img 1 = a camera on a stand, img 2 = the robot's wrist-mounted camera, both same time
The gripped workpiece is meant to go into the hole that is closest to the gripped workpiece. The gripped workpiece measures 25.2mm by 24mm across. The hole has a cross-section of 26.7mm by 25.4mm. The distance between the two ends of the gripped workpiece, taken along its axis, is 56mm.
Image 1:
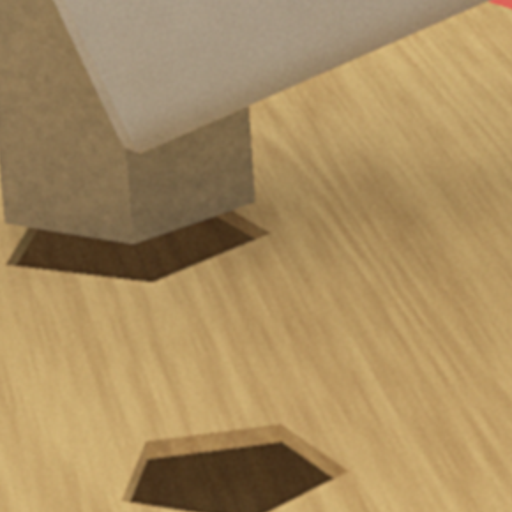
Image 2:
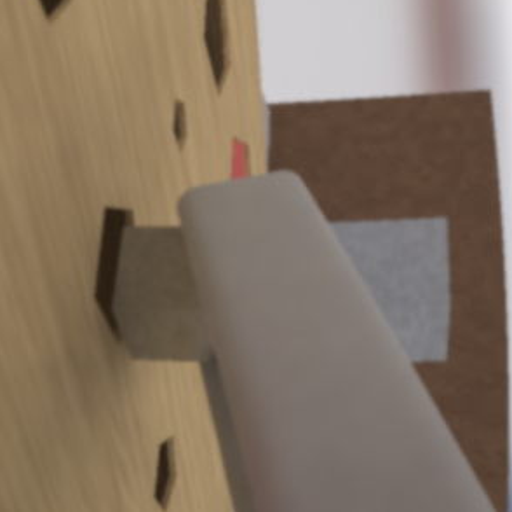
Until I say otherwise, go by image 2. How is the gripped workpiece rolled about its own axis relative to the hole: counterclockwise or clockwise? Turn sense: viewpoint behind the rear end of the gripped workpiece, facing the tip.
clockwise

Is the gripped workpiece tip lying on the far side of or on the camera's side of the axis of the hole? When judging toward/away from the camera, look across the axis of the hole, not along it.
far side

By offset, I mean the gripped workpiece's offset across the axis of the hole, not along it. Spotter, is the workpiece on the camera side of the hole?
No
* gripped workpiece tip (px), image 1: (128, 199)
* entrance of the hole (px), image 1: (133, 234)
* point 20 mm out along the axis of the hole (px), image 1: (116, 42)
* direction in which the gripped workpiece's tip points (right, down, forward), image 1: [0.07, 0.91, 0.40]
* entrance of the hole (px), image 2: (119, 269)
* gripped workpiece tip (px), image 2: (134, 288)
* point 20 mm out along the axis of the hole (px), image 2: (226, 269)
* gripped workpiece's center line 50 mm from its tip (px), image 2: (409, 285)
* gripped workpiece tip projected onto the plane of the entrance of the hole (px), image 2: (122, 288)
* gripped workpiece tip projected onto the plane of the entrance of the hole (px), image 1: (130, 220)
